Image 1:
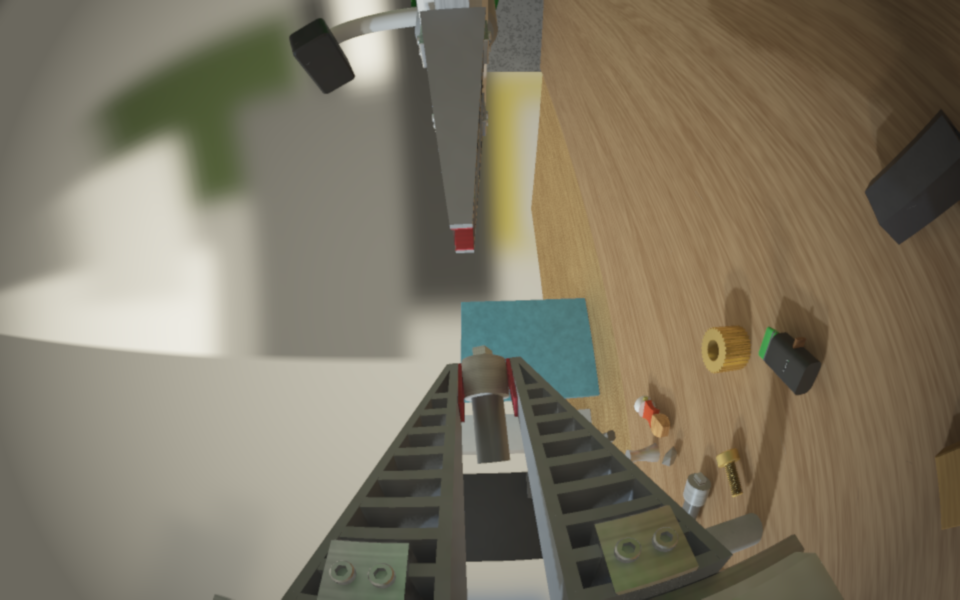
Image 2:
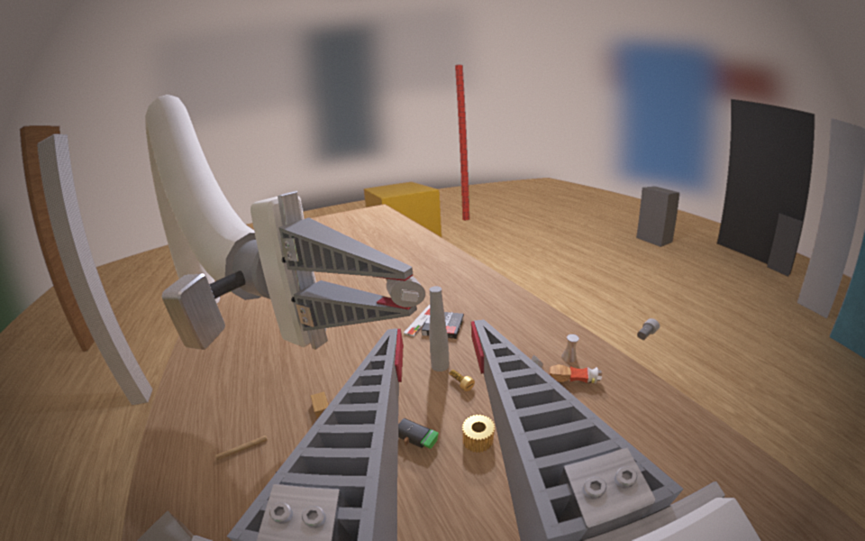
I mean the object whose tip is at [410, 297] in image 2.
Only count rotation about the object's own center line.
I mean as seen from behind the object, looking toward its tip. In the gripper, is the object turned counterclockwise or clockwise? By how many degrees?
19 degrees counterclockwise
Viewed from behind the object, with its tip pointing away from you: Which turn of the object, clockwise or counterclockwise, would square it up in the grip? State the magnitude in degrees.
19 degrees clockwise
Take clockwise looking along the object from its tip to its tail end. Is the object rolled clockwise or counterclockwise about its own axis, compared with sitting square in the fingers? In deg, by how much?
19 degrees clockwise
